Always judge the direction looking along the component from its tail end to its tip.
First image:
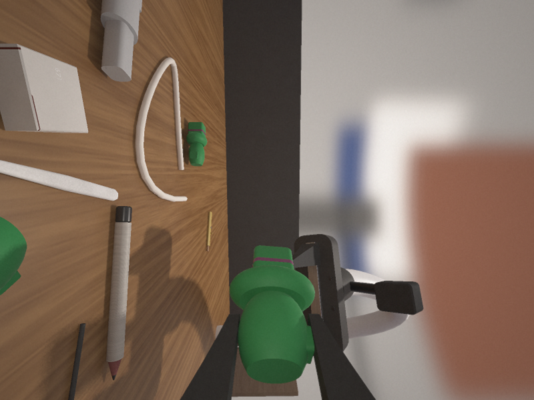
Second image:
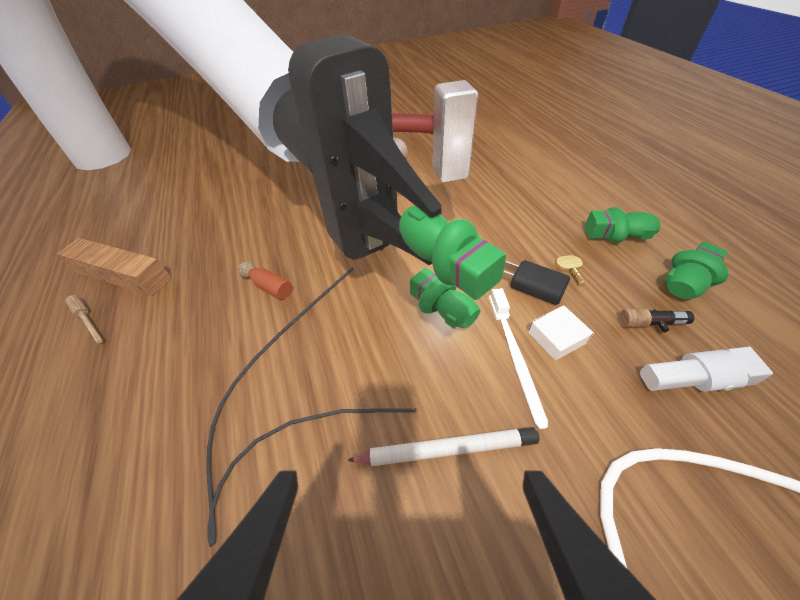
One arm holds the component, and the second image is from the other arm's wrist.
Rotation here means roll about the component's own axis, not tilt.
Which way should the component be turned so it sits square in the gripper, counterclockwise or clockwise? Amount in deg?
5° counterclockwise
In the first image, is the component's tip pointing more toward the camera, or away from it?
away
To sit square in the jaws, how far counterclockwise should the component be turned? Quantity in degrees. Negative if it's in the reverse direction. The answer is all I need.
5
